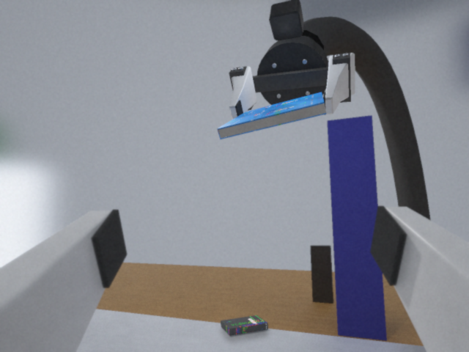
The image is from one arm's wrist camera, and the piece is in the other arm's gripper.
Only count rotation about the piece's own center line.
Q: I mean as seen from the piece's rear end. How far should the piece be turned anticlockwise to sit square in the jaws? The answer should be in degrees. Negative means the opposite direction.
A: 9
